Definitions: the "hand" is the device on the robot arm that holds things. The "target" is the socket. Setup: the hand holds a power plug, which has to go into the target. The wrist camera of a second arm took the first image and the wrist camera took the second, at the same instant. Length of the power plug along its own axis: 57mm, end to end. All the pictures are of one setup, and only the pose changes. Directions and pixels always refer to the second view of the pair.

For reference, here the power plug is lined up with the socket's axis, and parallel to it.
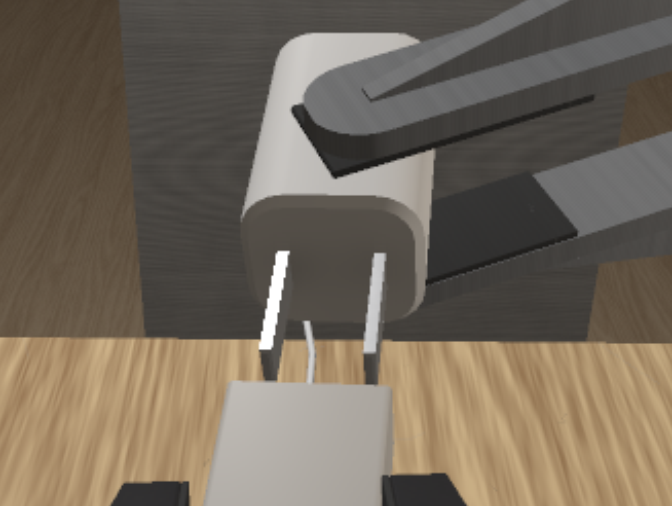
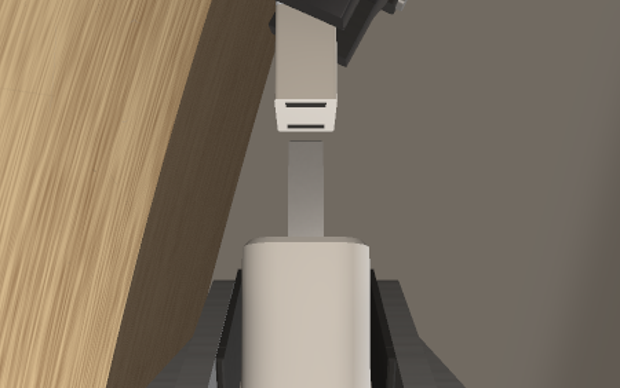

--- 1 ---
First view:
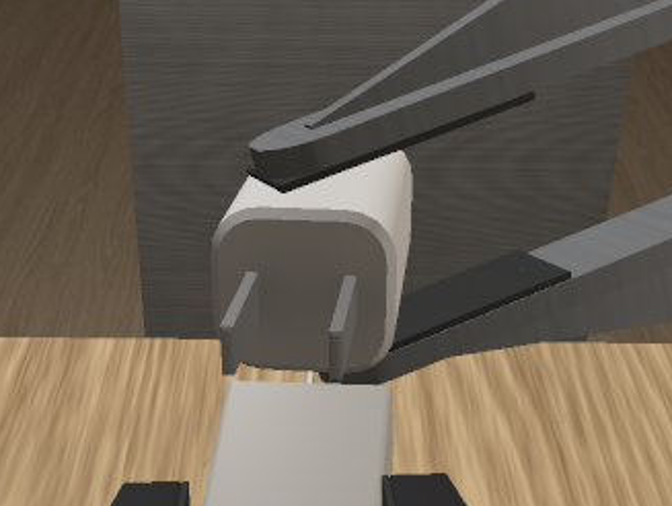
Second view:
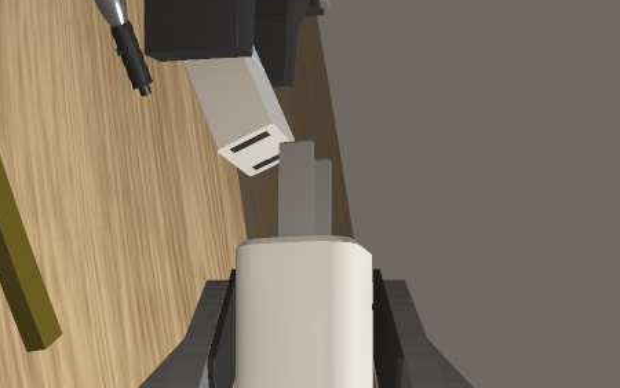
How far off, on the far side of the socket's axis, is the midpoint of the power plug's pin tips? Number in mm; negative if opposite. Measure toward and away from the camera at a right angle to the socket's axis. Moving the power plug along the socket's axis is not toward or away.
2.2

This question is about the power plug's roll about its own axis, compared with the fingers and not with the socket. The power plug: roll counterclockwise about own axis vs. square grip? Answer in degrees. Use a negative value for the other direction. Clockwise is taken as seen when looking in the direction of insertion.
16

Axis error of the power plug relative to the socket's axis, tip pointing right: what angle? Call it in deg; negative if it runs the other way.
22

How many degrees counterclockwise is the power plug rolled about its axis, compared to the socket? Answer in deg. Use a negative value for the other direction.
1
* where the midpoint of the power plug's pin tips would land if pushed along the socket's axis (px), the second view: (301, 139)
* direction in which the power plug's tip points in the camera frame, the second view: [0.00, -1.00, 0.08]

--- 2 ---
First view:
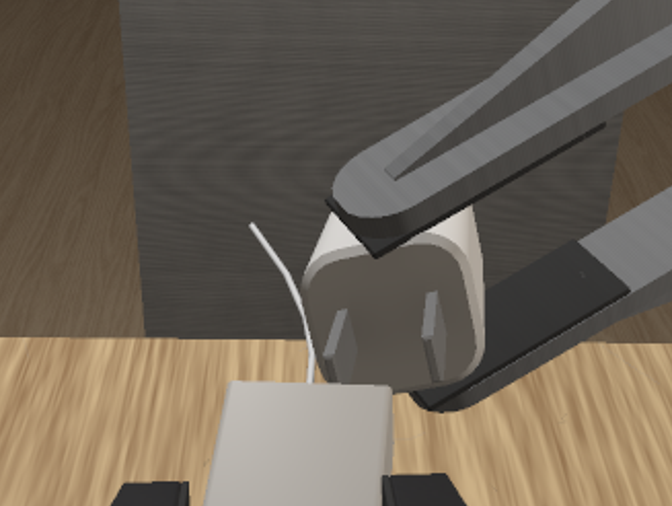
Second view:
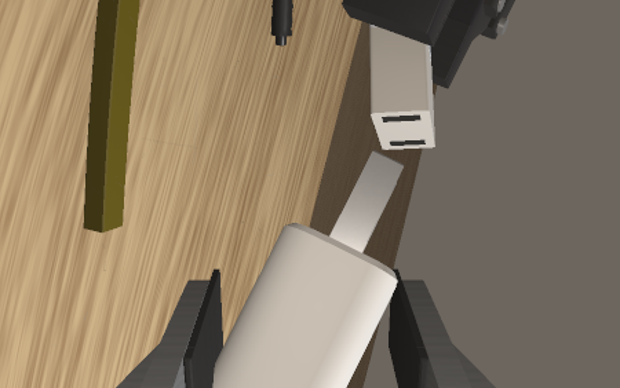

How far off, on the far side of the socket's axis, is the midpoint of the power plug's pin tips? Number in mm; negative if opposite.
-7.3

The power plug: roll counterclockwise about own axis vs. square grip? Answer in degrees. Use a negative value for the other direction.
2

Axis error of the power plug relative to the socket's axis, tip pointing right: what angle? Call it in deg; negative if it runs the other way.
26

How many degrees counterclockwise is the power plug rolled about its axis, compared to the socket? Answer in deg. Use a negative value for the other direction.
-13
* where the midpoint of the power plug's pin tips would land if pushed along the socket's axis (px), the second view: (385, 116)
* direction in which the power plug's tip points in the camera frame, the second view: [0.45, -0.89, 0.04]

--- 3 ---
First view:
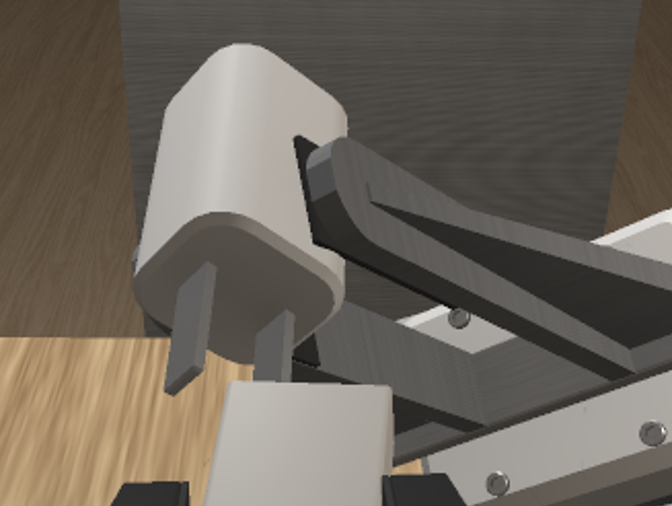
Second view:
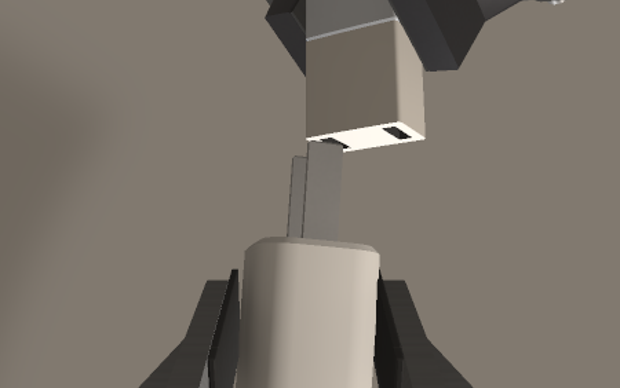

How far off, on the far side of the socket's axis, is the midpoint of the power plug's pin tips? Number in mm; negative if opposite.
5.3

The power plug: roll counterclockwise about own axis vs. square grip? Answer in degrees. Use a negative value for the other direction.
-14

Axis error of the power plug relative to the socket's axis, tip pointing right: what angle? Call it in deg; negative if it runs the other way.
4

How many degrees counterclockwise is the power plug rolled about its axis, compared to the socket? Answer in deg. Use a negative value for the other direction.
44
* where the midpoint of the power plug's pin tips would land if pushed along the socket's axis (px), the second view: (316, 147)
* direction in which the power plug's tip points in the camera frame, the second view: [0.07, -1.00, 0.04]

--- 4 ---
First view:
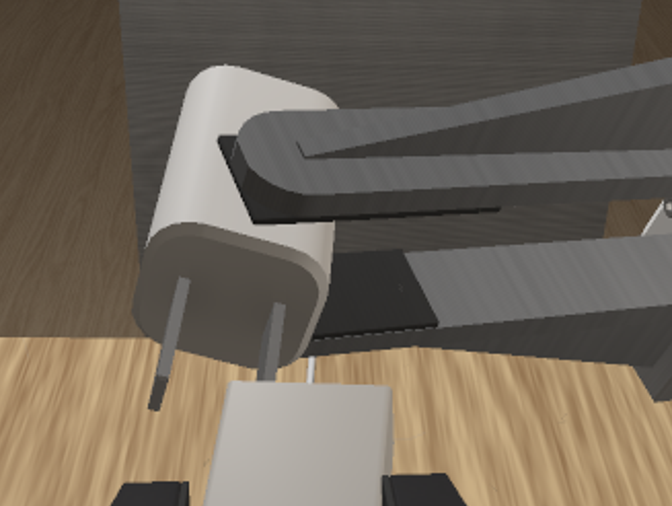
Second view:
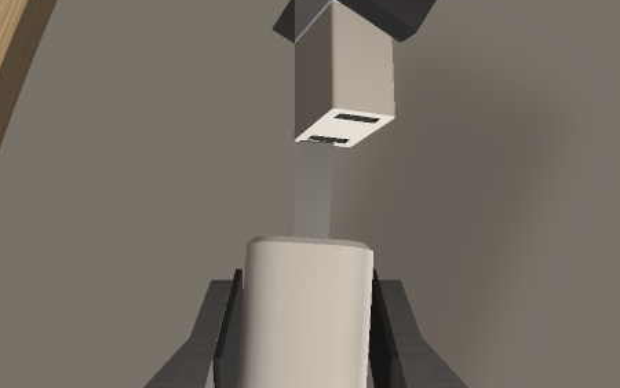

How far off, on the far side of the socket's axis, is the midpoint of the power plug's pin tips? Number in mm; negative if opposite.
11.7

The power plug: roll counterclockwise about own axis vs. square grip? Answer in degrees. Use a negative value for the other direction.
0

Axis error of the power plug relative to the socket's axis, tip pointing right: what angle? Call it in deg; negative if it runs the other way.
4

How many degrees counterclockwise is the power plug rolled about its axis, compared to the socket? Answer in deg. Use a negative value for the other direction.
20
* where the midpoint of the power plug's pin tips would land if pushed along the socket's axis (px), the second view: (316, 148)
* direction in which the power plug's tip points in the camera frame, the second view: [0.06, -1.00, 0.06]
